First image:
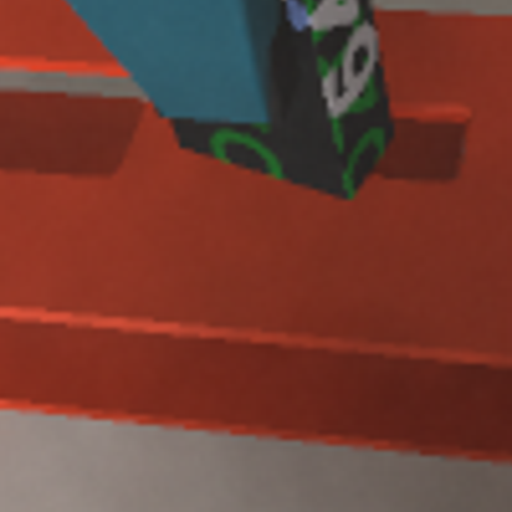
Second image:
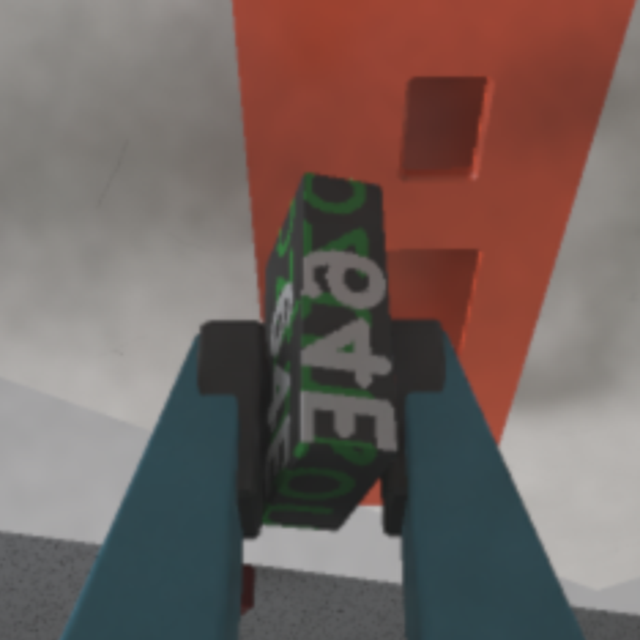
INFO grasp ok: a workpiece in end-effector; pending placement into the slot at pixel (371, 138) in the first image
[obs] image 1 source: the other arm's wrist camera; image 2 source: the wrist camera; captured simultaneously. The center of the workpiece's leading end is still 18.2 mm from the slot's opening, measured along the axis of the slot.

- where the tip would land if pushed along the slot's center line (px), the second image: (320, 120)
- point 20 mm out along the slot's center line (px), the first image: (347, 12)
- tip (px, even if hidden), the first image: (287, 142)
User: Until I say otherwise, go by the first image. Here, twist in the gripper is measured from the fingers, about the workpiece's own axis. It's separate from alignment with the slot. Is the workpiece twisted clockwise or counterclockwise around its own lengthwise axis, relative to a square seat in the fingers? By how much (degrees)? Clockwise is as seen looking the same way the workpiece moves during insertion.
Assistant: clockwise, 16°
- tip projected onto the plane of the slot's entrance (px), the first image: (315, 253)
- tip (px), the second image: (321, 225)
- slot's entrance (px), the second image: (443, 132)
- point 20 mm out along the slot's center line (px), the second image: (459, 247)
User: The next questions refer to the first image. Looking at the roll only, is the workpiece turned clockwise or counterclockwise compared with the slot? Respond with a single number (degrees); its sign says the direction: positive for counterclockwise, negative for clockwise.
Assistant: -16
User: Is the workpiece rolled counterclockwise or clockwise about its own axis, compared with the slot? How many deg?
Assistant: clockwise, 16°
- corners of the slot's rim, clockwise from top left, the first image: (295, 98), (469, 110), (452, 179), (272, 166)
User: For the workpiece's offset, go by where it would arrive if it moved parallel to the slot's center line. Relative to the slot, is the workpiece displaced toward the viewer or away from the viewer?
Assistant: Toward the viewer
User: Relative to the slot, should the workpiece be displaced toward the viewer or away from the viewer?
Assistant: Away from the viewer
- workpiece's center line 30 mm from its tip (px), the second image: (322, 461)
